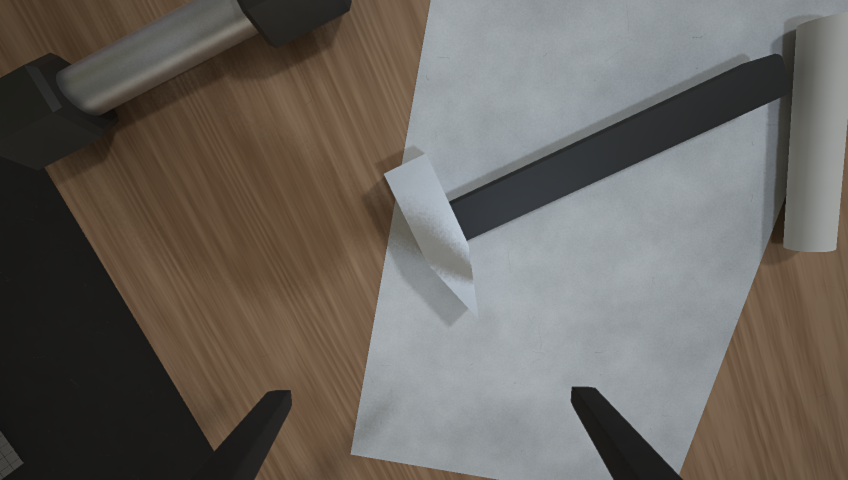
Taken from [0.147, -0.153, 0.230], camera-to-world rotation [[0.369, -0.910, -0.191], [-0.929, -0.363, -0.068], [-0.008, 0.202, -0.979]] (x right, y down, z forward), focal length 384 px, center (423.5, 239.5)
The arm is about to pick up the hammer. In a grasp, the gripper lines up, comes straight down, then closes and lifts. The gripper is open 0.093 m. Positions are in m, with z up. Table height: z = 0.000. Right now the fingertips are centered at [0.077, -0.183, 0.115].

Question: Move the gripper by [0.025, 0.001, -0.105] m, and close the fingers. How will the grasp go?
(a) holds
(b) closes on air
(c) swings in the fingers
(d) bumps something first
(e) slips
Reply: a

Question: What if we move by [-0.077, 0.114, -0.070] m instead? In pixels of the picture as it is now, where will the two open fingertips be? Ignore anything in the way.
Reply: [88, 367] and [263, 365]

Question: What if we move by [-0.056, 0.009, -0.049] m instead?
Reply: [272, 426] and [464, 424]

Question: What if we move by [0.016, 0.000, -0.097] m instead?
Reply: [358, 272] and [520, 270]

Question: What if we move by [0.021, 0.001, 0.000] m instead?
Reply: [310, 341] and [599, 338]

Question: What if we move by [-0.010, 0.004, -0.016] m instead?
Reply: [288, 390] and [534, 388]

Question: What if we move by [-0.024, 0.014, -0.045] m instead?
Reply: [281, 372] and [484, 369]

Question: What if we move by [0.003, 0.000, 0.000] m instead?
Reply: [294, 389] and [575, 386]

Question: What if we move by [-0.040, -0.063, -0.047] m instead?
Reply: [424, 451] and [617, 449]
